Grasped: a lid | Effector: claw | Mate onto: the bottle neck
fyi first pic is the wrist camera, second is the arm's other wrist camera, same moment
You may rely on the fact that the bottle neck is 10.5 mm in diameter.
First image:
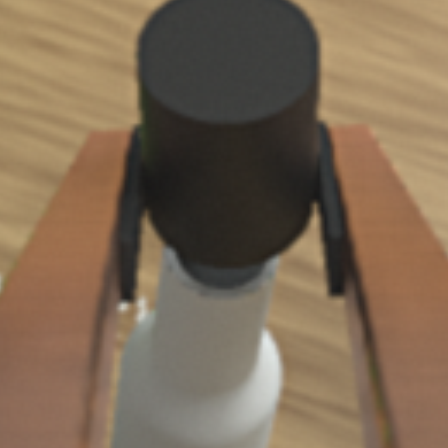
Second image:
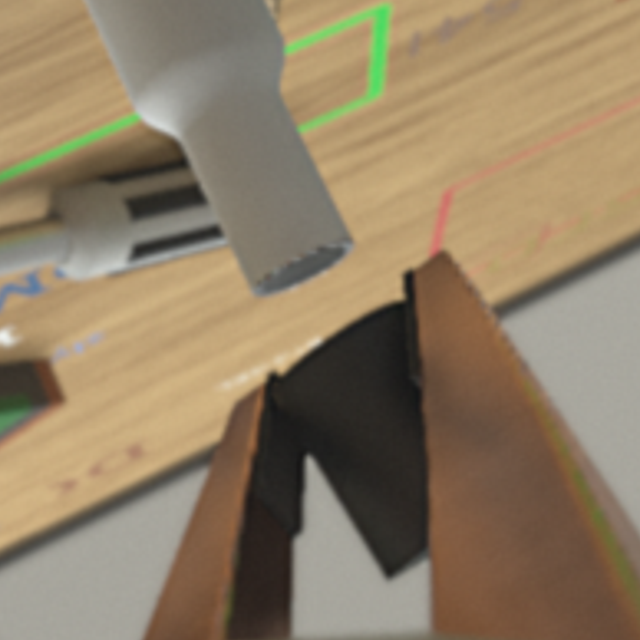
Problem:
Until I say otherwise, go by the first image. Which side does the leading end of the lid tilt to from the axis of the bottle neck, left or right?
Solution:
right
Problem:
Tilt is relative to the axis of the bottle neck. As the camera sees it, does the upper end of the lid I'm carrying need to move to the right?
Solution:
Yes
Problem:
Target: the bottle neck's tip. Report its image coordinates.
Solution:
(221, 246)
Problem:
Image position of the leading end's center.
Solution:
(230, 197)
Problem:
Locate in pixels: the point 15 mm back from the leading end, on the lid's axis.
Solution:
(228, 83)
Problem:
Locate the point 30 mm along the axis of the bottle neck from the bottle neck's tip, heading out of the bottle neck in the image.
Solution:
(259, 28)
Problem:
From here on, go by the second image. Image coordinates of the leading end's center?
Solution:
(340, 345)
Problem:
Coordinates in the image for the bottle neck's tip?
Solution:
(304, 269)
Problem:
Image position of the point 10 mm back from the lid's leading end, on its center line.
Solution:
(401, 441)
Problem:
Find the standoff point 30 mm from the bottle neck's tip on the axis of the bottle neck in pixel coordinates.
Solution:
(455, 581)
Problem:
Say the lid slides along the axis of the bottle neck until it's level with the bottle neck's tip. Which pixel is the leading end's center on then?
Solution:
(303, 269)
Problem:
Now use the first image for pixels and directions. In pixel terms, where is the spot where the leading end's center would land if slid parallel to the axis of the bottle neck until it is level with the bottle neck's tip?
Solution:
(221, 248)
